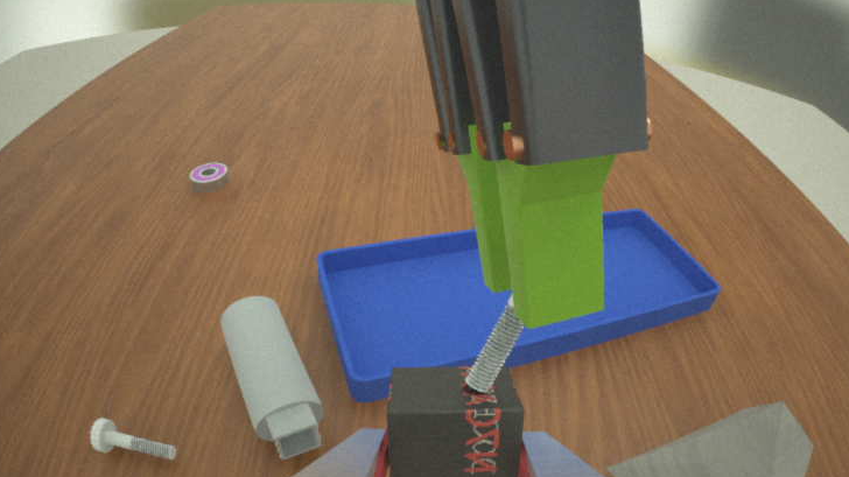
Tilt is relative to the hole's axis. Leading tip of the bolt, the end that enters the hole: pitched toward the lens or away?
Toward the lens
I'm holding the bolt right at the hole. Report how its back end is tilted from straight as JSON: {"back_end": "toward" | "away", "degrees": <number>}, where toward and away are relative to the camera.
{"back_end": "away", "degrees": 7}
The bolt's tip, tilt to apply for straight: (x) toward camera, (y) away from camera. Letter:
y
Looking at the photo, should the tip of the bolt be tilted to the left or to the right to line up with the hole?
To the right.
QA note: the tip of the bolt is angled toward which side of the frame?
Left
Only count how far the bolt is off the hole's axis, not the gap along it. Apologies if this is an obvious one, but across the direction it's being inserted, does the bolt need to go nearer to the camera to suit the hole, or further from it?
further
